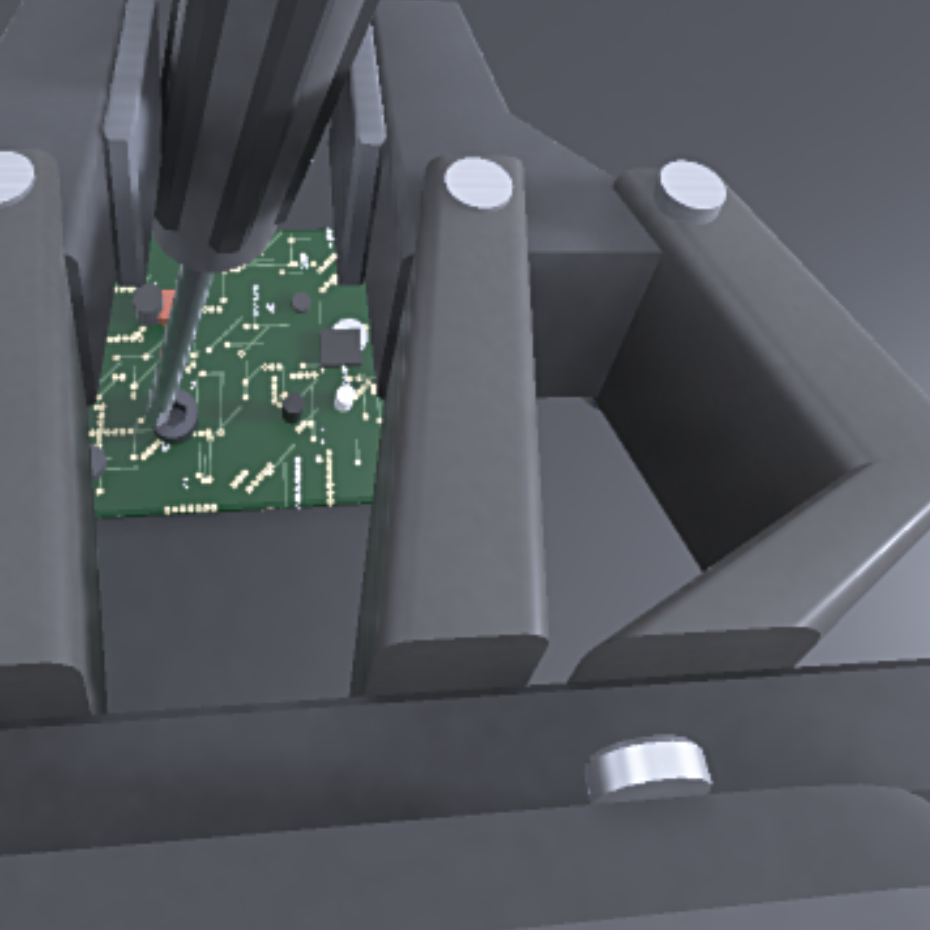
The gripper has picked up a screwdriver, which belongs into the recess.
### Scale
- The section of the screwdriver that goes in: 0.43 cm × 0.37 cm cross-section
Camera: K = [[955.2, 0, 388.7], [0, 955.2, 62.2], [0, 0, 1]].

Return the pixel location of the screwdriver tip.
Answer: (156, 415)
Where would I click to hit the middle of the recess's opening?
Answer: (174, 413)
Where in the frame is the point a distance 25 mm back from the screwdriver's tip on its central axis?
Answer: (168, 374)
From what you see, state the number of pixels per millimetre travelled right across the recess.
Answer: 5.5
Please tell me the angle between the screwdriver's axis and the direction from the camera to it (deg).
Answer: 15
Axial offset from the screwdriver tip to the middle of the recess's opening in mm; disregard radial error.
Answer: Hard to tell when looking along the axis: roughly 0 to 12 mm. A side view would help.
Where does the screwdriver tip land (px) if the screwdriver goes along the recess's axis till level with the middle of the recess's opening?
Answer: (157, 418)
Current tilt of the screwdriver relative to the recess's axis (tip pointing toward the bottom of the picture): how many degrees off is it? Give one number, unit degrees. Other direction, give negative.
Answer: 1
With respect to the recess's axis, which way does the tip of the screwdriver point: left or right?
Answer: Left
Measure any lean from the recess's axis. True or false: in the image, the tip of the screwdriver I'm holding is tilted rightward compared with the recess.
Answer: False
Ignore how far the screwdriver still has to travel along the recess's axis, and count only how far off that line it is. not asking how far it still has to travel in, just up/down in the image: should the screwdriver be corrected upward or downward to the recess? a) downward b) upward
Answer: b
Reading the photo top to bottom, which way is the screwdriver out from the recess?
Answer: Toward the bottom
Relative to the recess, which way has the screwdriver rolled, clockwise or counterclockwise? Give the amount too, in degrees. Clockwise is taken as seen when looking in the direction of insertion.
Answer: 1° clockwise
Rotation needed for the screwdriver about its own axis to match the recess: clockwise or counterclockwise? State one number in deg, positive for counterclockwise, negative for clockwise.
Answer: 1
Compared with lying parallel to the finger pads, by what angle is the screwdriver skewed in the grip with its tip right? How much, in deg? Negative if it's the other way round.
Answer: -8
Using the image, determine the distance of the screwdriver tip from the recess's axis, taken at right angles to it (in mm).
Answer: 3.0
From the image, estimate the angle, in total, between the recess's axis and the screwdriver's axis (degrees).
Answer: 8
